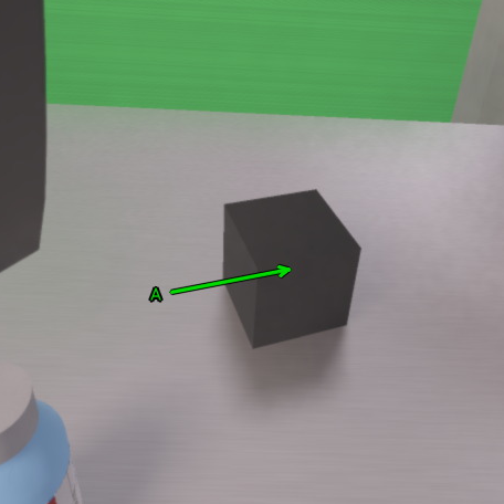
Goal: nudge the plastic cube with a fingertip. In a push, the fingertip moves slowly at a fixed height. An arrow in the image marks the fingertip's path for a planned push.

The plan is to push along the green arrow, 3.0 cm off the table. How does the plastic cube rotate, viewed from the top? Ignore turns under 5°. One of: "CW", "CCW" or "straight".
CCW
